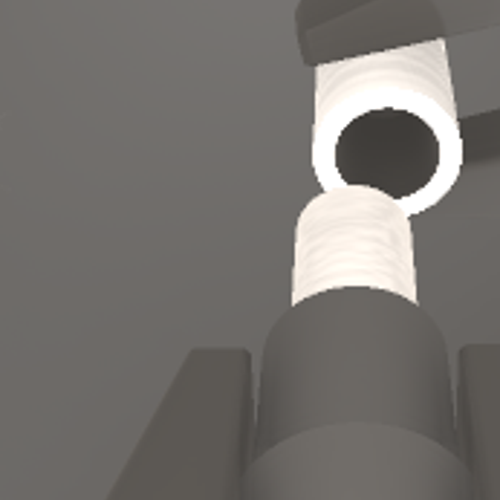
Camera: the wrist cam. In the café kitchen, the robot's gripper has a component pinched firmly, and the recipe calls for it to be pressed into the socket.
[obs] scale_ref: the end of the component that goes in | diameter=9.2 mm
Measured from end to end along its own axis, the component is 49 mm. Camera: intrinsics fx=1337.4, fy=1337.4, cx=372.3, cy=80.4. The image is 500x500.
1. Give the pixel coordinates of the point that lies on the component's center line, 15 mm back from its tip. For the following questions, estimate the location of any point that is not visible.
(354, 348)
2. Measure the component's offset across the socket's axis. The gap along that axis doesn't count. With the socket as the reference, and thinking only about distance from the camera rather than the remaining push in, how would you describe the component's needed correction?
Further from the camera
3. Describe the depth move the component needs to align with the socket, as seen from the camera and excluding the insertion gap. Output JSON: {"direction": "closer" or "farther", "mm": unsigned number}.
{"direction": "farther", "mm": 3.2}
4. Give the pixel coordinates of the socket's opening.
(387, 154)
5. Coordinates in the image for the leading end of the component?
(353, 232)
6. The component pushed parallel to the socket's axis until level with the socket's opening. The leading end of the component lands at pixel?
(352, 125)
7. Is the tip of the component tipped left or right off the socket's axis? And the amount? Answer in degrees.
0°
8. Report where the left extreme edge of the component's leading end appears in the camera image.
(299, 234)
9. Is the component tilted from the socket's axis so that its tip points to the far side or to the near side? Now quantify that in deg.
0°
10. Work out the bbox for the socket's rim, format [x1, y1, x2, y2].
[335, 109, 438, 199]
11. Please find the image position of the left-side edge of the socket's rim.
(335, 156)
